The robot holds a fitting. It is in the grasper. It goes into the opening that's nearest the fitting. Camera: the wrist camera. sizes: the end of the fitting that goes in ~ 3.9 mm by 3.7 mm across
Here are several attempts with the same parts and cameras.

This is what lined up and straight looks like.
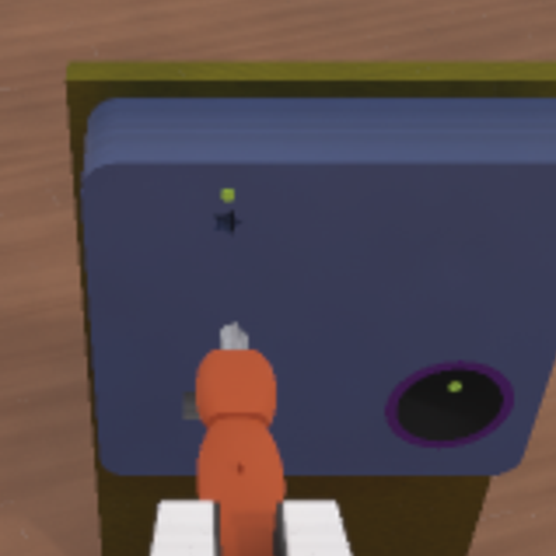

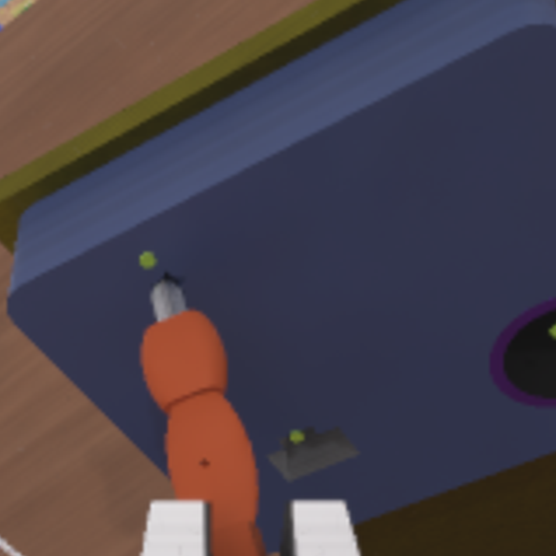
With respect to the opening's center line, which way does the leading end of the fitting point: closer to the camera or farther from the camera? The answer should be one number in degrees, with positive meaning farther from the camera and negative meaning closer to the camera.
-14
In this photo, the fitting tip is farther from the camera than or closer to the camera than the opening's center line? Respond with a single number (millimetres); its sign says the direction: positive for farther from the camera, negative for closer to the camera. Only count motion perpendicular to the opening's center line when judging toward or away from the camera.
-1.6
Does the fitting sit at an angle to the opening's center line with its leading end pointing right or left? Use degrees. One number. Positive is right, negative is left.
-13
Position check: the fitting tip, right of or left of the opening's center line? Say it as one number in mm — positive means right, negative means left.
-0.8

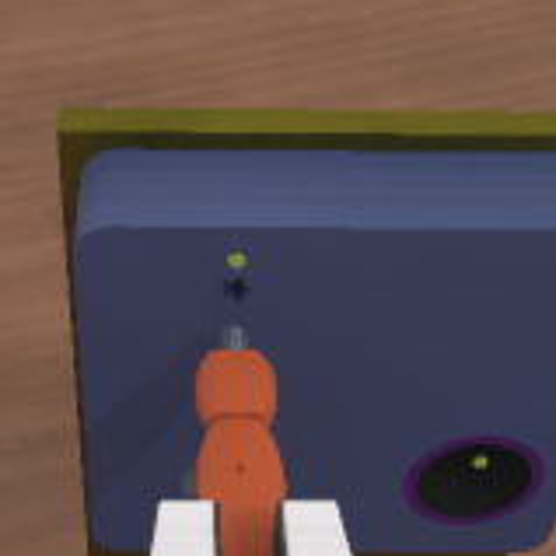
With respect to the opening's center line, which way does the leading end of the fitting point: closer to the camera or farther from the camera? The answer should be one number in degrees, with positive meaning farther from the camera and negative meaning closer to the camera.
0
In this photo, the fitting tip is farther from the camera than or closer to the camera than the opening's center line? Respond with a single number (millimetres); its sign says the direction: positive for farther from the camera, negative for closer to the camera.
+4.0
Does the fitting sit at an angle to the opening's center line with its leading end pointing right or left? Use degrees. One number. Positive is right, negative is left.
0
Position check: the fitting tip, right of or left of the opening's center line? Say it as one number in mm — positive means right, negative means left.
-0.6
